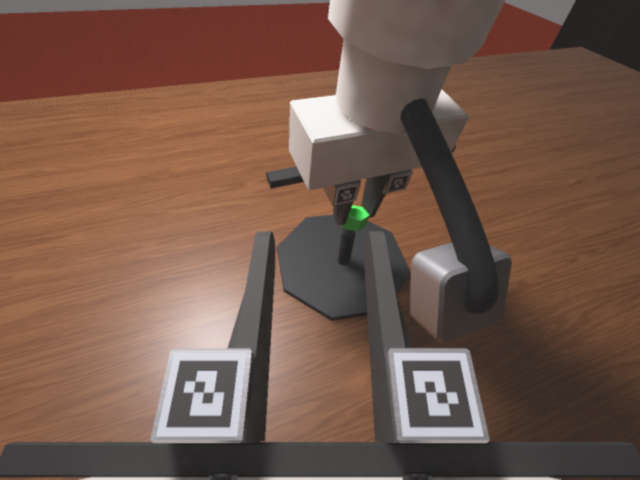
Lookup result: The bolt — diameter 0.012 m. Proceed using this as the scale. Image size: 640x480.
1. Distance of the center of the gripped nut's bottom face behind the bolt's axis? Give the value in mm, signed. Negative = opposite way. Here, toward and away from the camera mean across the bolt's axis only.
-0.6
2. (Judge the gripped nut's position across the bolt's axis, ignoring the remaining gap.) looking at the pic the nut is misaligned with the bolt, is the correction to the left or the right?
to the left
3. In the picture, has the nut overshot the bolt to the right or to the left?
It has overshot to the right.
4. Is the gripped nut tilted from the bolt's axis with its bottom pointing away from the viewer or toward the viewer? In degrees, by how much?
12° toward
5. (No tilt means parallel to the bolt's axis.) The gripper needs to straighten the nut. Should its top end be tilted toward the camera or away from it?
toward
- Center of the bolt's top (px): (348, 230)
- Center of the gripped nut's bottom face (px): (352, 223)
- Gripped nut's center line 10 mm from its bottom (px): (354, 212)
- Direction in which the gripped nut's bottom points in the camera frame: [-0.12, 0.79, 0.60]
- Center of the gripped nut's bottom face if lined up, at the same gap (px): (350, 222)
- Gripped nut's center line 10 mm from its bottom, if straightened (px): (354, 214)
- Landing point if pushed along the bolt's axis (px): (350, 231)
